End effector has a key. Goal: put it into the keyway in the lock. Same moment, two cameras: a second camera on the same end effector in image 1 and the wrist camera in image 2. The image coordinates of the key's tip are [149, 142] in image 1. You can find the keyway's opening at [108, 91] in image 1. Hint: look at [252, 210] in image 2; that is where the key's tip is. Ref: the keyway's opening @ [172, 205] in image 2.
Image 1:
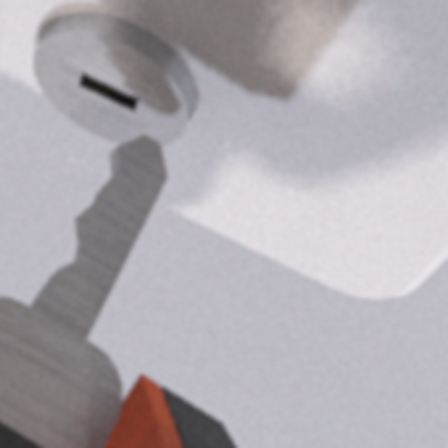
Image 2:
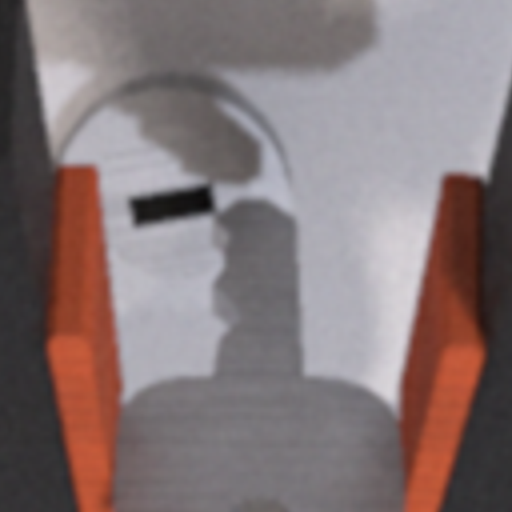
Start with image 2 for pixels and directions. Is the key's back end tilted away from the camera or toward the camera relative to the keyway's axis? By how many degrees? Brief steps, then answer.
Tip at [252, 210]
30 mm back along its center line: [257, 458]
If it were straight, that would be at [249, 424]
The difference has a component of 35.0 px away from the camera
At about 12.97 px/mm, that's 35.0 / 12.97 = 2.7 mm
Its back end leans asin(2.7 / 30) = 5° that way, so its tip points toward the camera
=> Away, 5°
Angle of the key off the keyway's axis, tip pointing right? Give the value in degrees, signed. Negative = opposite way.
-1
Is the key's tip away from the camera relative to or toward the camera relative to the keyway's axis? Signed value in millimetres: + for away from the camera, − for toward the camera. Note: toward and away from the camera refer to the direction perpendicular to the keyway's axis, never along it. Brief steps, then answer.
Image 2: tip at [252, 210], keyway at [172, 205]
Image 1: tip at [149, 142], keyway at [108, 91]
Let g be the gap along the axis, d the offset away from image 2's camera, and s the offset to the right in image 2
s ≈ 6.2 mm
In image 2 it looks -0.1 mm out along the axis: 0.44 g + 0.9 d - 0.04 s = -0.1
In image 1 it looks 2.6 mm out along the axis: 0.83 g + 0.55 d + 0.07 s = 2.6
Solving: g = 3.7 mm, d = -1.6 mm
=> -1.6
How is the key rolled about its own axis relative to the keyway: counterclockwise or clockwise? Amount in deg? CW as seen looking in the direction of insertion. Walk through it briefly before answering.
Across its tip, its midline runs from [239, 210] to [265, 211]
Matched to the keyway, that would run from [239, 213] to [264, 208]
So it's rolled about 12° clockwise
=> Clockwise, 12°
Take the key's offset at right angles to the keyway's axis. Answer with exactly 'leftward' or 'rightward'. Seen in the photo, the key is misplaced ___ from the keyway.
rightward
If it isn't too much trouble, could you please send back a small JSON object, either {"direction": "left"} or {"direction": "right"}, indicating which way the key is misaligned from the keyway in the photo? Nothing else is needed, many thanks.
{"direction": "right"}
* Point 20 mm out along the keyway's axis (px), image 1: [28, 236]
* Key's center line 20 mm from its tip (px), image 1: [68, 300]
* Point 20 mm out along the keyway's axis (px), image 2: [162, 335]
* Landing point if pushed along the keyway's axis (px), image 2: [252, 188]
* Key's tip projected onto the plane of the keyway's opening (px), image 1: [162, 116]
